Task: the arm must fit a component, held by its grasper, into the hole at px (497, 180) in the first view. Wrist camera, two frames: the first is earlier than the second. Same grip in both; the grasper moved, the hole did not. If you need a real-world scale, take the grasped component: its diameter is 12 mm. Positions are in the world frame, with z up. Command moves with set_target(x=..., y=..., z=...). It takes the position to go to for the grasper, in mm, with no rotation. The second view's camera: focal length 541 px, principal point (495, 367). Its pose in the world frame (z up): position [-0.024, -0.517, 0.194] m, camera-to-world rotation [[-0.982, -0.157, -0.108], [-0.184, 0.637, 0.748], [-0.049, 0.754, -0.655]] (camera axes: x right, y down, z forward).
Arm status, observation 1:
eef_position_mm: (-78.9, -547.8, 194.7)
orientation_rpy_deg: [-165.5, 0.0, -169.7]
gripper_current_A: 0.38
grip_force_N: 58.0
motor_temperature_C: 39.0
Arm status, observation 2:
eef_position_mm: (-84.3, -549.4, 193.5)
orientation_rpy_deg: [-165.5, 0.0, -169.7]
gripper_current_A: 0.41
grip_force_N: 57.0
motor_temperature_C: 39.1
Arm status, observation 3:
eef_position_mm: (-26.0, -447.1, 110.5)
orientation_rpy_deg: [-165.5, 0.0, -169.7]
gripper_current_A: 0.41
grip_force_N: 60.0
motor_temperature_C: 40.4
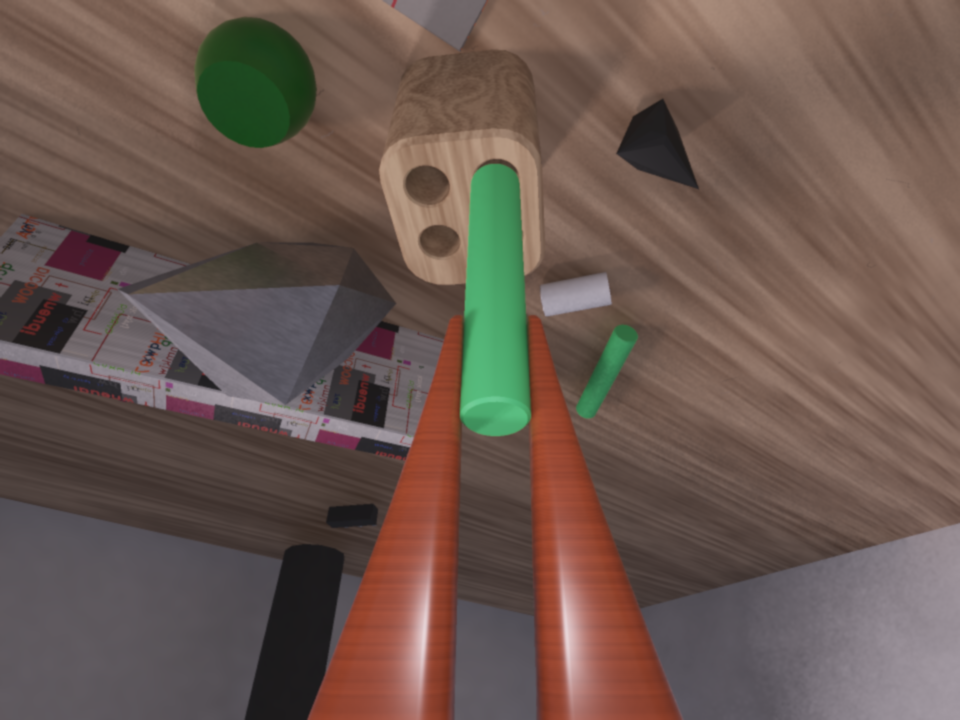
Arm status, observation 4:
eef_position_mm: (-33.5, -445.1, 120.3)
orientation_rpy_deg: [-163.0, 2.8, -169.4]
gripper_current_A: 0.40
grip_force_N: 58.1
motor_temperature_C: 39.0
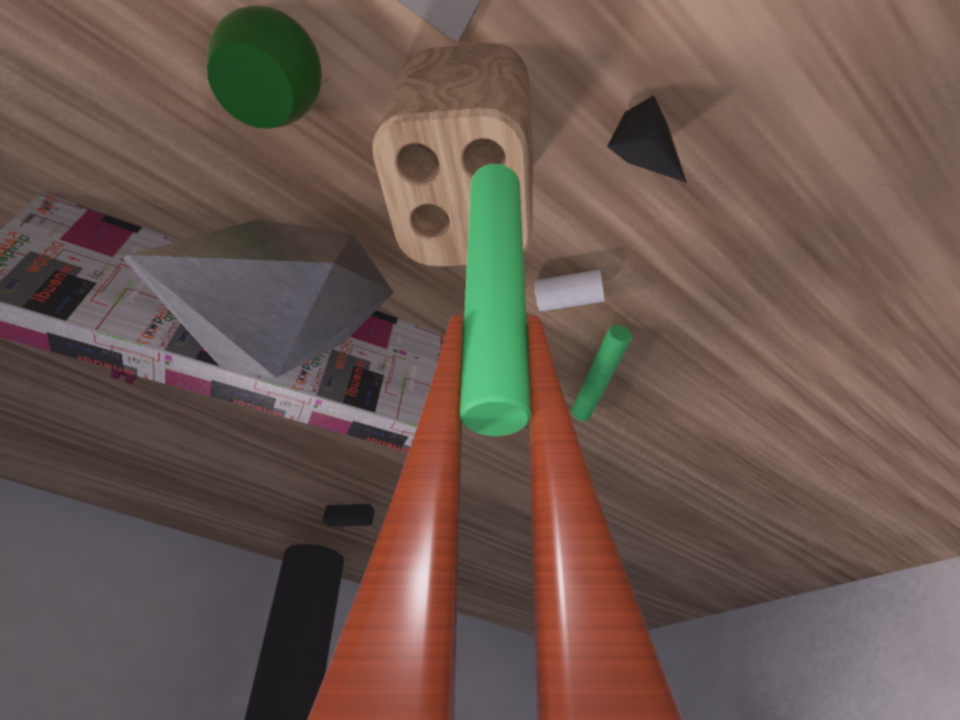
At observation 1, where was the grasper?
(-78.9, -547.8, 194.7)

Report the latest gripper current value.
0.40 A

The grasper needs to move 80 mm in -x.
set_target(x=-113.5, y=-445.1, z=120.3)
